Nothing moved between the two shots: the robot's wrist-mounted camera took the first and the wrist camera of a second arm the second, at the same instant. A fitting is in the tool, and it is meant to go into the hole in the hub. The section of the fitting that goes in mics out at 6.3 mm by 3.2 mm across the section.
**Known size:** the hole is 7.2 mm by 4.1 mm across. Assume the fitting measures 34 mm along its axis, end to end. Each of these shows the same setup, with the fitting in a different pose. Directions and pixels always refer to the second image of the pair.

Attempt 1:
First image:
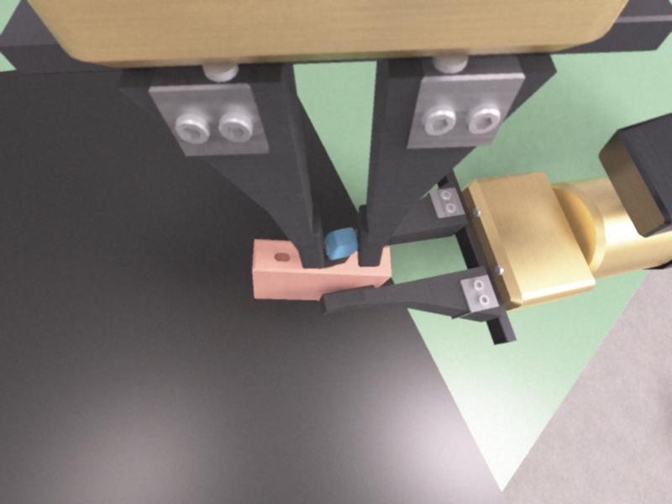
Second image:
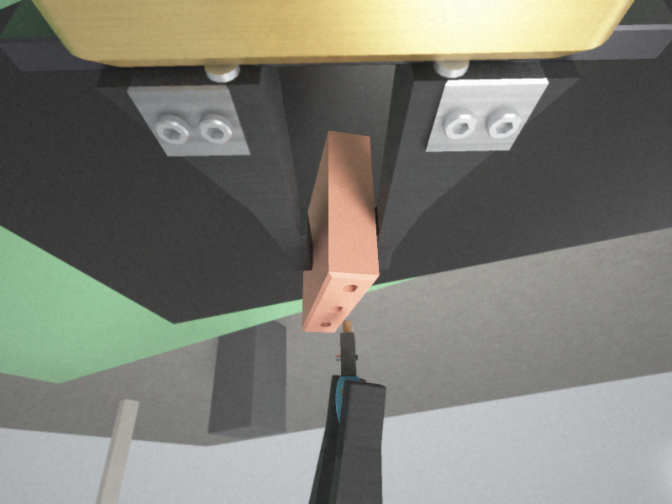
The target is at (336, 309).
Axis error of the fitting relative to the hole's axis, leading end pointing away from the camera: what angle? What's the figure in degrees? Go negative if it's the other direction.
1
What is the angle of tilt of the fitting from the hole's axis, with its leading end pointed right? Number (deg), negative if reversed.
-1
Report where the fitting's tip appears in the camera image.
(347, 322)
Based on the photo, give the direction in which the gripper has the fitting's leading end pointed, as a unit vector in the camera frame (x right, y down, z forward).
[-0.02, -0.89, 0.46]

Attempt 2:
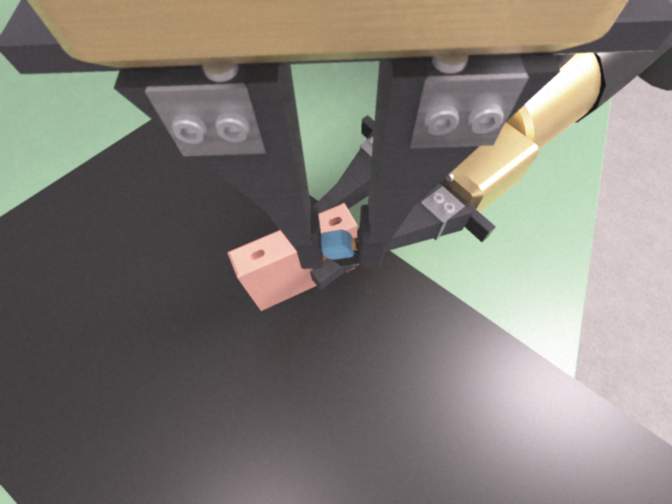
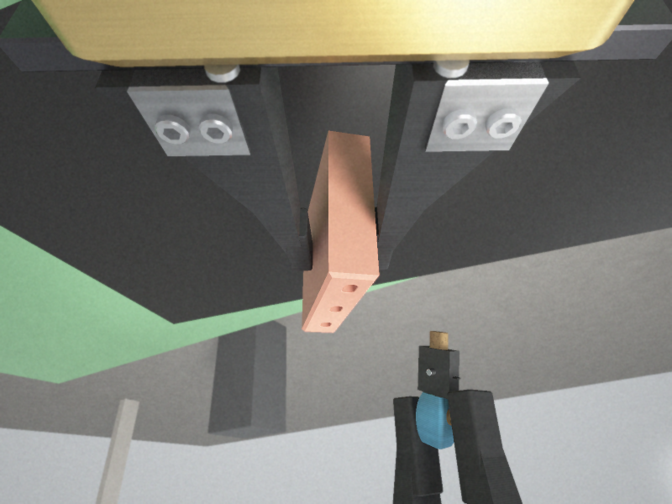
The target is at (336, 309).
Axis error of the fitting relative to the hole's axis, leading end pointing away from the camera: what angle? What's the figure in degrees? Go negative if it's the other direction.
-19
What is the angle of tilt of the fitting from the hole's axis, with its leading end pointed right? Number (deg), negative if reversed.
6
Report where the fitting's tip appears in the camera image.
(438, 331)
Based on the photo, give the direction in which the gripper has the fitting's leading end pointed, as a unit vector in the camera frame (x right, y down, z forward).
[0.06, -0.99, 0.12]

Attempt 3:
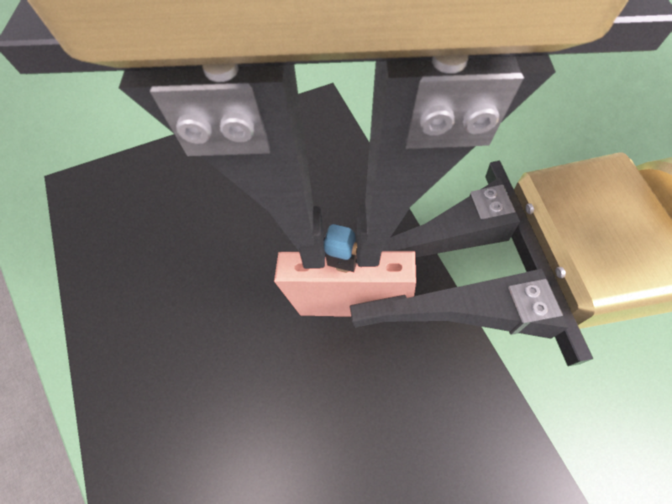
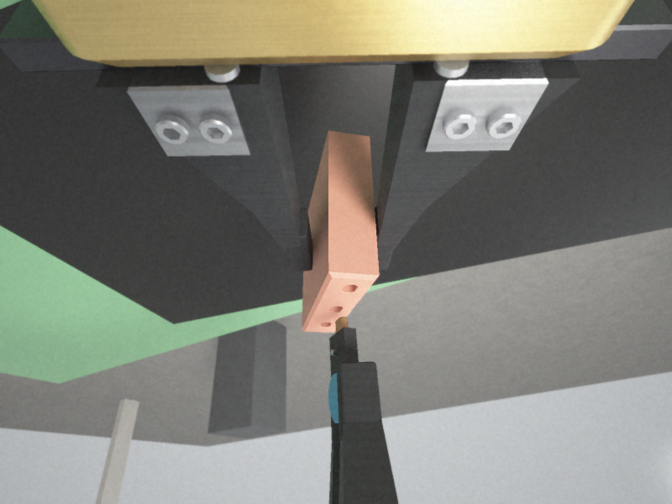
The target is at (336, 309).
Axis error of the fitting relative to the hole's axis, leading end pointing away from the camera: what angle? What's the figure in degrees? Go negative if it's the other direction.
4
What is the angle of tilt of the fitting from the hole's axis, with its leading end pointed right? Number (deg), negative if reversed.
-2
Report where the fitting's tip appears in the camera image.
(341, 319)
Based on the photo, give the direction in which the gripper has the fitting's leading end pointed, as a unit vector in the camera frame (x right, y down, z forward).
[-0.05, -0.86, 0.51]
